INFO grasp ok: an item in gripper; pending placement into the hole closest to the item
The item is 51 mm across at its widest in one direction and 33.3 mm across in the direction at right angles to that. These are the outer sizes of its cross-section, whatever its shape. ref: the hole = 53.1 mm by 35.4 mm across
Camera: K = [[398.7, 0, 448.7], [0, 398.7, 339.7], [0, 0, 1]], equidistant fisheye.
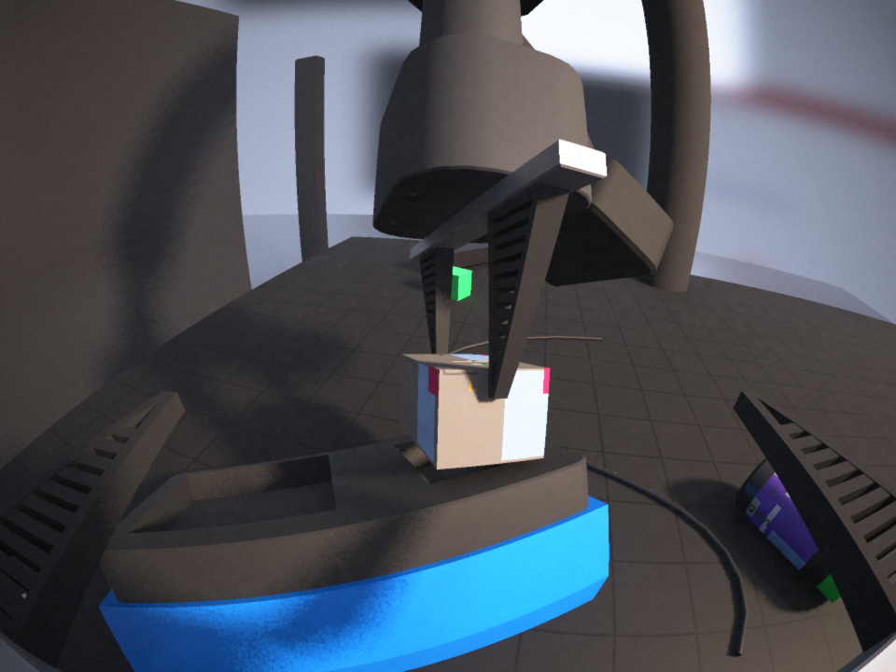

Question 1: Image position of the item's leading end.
x=462, y=439
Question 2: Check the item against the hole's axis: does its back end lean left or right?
Right
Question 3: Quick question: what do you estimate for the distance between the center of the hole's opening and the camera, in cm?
15.2 cm
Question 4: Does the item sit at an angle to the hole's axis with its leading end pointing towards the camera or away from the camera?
Away
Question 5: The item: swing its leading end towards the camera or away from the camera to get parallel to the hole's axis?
Towards
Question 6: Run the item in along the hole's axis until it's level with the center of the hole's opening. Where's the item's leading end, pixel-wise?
x=465, y=459
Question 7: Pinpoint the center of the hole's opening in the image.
x=457, y=450
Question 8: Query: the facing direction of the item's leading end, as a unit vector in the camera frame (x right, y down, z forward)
[-0.03, 1.00, 0.04]
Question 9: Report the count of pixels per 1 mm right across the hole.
2.7
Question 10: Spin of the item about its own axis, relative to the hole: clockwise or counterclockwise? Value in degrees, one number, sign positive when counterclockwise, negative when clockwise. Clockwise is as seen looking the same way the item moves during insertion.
-1
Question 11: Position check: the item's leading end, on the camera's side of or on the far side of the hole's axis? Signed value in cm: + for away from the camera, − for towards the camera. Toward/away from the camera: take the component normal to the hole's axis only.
-1.34
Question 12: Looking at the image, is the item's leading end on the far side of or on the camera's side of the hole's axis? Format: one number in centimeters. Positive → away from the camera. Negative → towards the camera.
-1.34
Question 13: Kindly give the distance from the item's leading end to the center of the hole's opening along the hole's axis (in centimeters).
0.72
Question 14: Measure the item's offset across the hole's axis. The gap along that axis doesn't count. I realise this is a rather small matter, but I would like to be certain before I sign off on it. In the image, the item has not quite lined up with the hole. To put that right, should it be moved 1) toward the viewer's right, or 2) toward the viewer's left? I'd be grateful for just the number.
2
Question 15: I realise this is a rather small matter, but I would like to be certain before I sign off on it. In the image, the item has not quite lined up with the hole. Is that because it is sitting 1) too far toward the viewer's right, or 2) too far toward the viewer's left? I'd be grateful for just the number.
1
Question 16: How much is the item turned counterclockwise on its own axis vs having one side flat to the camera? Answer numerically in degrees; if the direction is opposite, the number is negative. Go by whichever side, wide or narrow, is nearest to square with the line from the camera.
+20
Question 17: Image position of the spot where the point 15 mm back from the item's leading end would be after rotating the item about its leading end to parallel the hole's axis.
x=456, y=397
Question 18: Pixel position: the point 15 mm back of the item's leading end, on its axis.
x=464, y=396
